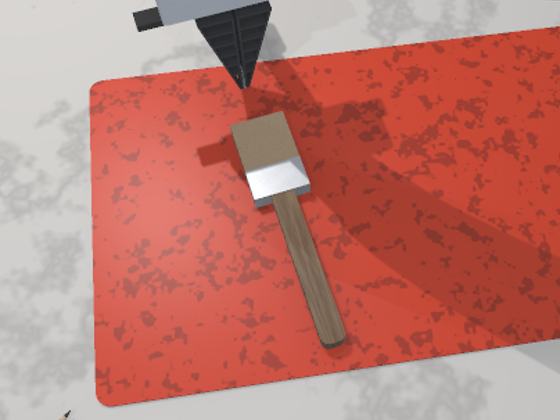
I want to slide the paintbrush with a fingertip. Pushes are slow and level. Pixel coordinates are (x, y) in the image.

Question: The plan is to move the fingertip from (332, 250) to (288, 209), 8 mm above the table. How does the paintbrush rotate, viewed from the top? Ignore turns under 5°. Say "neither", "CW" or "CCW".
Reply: CW
